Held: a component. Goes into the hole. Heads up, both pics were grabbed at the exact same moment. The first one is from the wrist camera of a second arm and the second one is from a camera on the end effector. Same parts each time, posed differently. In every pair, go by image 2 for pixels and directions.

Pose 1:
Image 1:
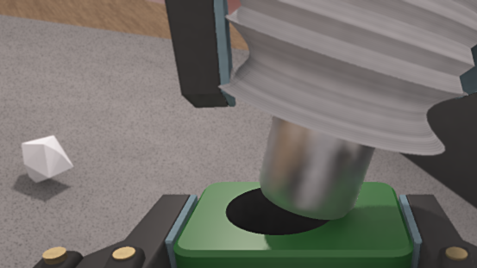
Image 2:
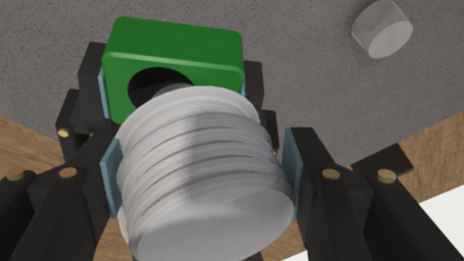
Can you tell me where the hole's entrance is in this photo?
(162, 95)

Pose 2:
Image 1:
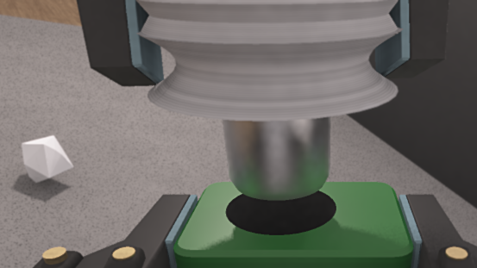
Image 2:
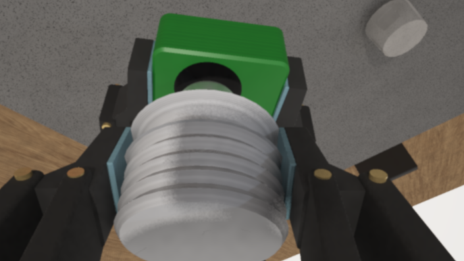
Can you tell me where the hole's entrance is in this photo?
(207, 89)

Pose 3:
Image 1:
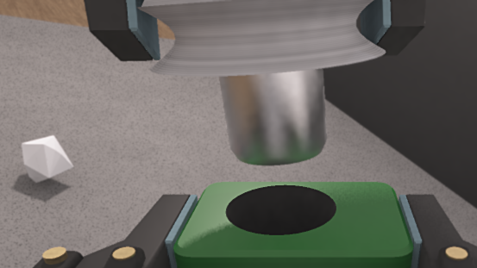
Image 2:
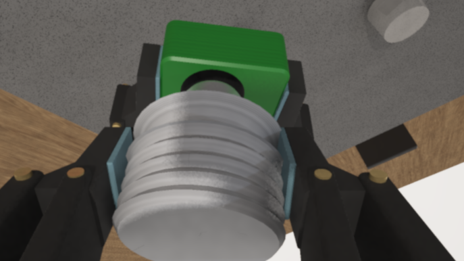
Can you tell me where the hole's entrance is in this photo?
(212, 93)

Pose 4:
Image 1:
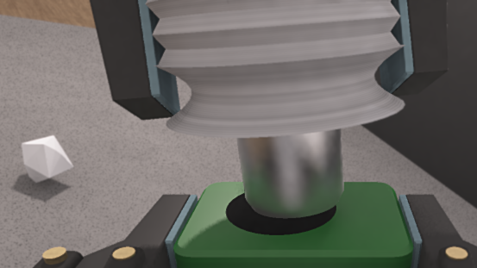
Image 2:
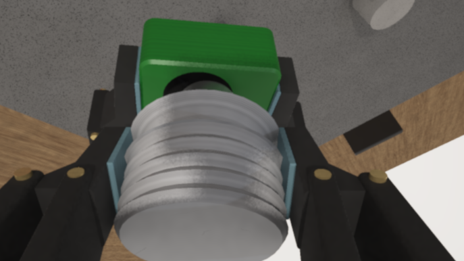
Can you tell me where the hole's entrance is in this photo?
(198, 97)

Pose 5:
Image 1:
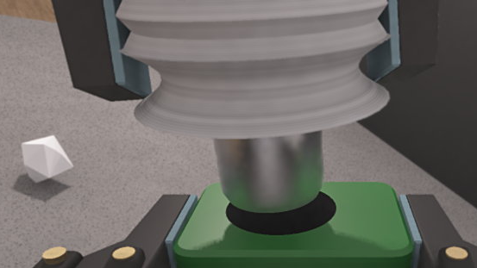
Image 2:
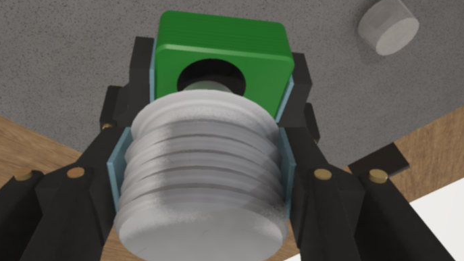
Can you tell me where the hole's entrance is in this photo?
(211, 87)

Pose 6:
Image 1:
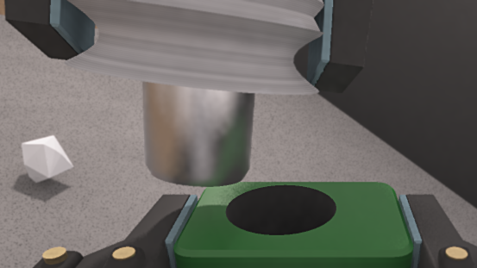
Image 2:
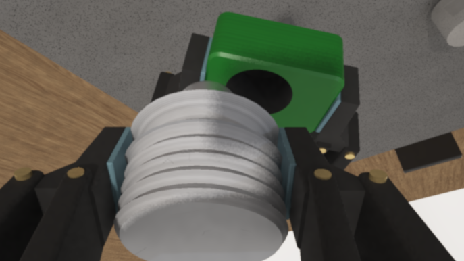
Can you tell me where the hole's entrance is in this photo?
(258, 94)
